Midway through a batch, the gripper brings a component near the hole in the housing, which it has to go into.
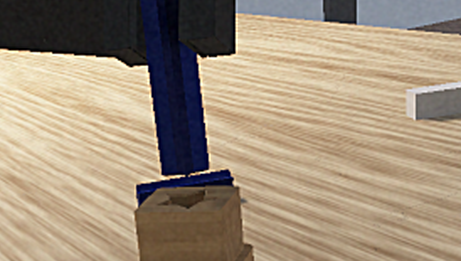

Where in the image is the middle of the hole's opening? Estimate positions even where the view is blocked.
x=187, y=198
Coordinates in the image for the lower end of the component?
x=186, y=172
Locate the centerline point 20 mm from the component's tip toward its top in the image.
x=174, y=75
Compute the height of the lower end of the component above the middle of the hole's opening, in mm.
5.5
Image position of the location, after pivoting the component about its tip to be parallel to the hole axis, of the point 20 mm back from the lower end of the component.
x=176, y=76
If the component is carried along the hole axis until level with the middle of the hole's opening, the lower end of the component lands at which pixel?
x=188, y=197
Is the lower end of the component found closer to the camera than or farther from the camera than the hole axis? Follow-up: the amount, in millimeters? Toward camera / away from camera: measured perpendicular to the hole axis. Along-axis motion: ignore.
1.0 mm farther
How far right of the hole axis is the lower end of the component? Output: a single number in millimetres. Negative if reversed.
0.3
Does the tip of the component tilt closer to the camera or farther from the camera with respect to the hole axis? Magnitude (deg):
4 degrees closer
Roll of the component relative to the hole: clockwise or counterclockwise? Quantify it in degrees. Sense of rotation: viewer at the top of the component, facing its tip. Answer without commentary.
1 degree clockwise
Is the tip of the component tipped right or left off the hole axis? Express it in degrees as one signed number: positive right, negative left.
1
